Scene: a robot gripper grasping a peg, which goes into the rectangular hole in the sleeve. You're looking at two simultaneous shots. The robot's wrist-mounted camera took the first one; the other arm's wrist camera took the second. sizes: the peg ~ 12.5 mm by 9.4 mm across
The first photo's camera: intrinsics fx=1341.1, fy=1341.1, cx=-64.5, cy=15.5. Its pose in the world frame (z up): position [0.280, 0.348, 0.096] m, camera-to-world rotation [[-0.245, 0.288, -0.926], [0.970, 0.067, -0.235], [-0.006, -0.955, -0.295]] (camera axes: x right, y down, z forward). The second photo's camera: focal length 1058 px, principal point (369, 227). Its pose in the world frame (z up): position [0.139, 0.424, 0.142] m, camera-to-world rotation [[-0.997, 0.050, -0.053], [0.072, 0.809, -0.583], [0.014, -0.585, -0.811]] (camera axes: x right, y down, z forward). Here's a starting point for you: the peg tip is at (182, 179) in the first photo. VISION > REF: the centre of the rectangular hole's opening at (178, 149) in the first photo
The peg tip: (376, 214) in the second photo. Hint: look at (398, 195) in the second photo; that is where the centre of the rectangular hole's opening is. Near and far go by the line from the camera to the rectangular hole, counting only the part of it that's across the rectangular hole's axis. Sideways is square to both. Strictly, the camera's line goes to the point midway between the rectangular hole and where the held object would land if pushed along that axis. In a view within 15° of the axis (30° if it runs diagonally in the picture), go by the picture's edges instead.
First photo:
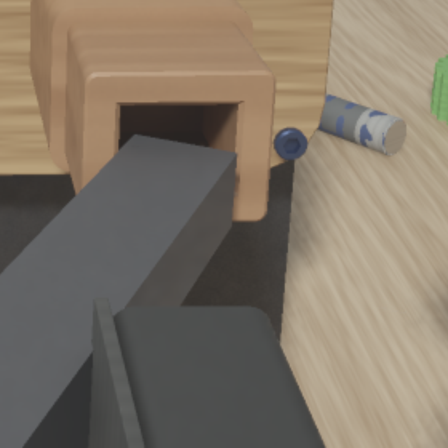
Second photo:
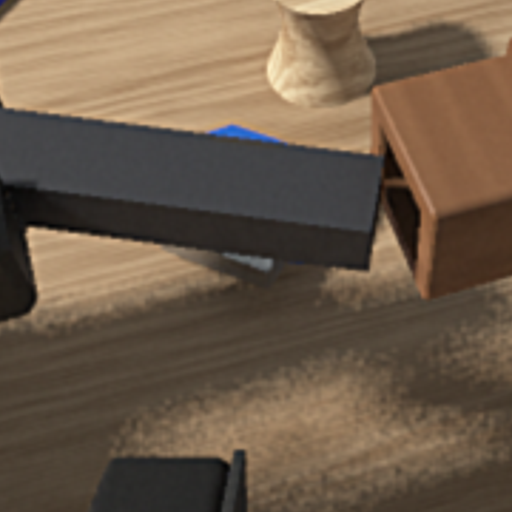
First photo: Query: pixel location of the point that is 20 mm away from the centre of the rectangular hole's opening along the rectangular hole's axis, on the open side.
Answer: (212, 222)

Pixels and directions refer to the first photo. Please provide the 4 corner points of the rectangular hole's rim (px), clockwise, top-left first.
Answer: (120, 107), (239, 106), (234, 191), (117, 192)

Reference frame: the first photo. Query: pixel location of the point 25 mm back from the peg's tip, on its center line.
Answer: (114, 266)

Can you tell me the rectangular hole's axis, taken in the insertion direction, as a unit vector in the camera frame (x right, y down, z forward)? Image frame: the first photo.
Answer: [-0.01, -0.30, 0.96]

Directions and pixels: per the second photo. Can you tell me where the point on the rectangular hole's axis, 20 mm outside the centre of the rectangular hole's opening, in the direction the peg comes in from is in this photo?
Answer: (250, 234)

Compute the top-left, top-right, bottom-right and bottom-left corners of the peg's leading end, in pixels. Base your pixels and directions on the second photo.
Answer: (383, 155), (381, 197), (368, 272), (370, 232)

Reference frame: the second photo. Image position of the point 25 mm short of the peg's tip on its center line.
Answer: (191, 190)

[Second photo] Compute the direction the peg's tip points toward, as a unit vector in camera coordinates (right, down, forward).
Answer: [0.99, 0.13, -0.06]

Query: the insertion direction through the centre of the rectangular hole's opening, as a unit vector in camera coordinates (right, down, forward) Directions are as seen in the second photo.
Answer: [0.95, -0.26, 0.20]

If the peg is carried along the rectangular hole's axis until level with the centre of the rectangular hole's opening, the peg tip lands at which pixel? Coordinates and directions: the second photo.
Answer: (397, 208)

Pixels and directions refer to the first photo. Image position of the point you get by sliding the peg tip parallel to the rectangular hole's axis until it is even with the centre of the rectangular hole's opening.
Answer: (178, 169)

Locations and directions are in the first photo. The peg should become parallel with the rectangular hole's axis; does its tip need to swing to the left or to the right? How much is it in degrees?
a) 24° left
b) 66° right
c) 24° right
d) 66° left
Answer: a

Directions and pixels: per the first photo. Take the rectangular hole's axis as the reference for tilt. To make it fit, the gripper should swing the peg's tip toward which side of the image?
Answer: Left

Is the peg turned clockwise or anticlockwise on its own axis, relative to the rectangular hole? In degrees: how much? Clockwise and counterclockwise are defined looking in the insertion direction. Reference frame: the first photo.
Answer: 1° clockwise

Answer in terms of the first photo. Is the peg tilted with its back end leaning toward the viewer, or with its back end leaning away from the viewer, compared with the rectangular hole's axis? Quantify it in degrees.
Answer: 13° toward

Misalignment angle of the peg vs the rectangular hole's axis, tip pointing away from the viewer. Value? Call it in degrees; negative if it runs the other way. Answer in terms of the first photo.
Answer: 13

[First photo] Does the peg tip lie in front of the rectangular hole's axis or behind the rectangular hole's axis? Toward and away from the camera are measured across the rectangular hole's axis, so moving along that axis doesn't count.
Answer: Behind
